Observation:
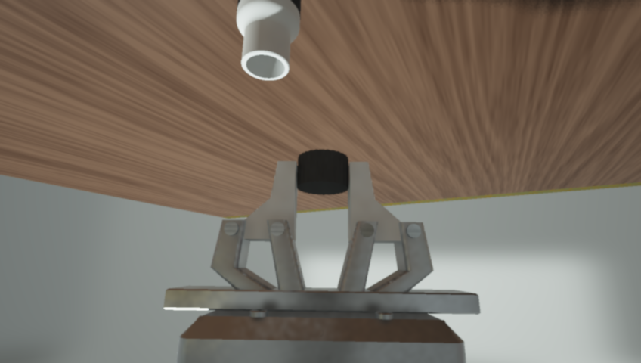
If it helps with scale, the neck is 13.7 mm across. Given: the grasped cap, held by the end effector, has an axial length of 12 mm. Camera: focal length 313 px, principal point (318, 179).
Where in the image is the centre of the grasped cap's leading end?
(323, 158)

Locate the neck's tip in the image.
(265, 67)

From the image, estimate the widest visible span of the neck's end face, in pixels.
48 px

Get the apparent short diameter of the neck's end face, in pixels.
28 px

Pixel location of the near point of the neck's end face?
(263, 51)

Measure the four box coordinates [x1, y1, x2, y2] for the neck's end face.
[241, 51, 289, 80]

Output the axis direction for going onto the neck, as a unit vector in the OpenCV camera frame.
[0.01, -0.96, 0.27]

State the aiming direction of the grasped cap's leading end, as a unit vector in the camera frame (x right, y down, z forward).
[0.03, -0.96, 0.29]

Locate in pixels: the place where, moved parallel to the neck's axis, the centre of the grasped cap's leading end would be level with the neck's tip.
(323, 119)

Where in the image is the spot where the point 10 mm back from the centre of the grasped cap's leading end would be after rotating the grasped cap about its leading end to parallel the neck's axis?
(322, 184)

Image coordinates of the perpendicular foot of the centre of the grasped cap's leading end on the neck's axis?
(262, 118)

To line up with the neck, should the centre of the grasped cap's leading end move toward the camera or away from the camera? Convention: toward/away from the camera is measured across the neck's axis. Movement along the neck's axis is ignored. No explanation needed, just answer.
toward

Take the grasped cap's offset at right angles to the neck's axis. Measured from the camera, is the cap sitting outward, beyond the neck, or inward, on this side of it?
Outward

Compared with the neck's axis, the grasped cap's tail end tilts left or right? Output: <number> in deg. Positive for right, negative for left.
-1
